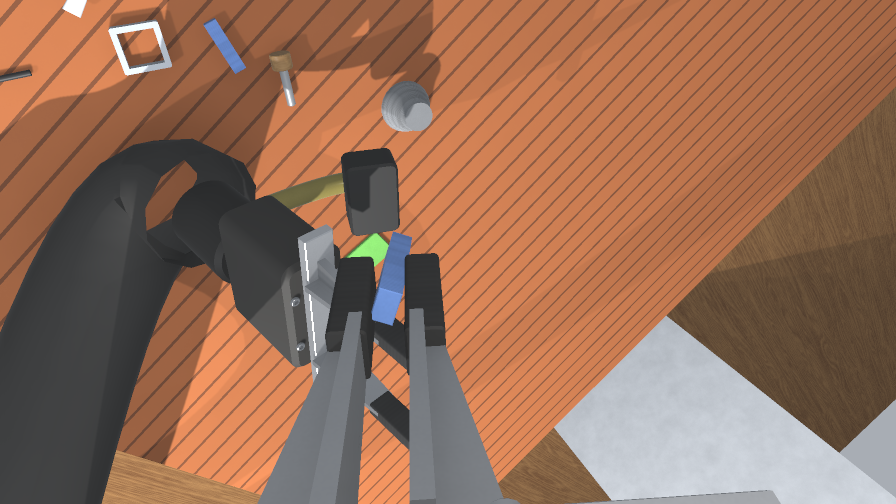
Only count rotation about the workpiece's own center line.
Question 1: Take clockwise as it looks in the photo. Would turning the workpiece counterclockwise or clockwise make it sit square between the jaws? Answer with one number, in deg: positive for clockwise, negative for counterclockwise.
-19.8

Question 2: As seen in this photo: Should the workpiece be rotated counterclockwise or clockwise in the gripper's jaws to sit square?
counterclockwise

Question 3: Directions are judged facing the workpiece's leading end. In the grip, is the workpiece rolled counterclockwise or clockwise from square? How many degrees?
19.8° counterclockwise

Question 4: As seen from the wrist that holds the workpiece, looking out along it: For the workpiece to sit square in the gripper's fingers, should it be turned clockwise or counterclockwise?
counterclockwise
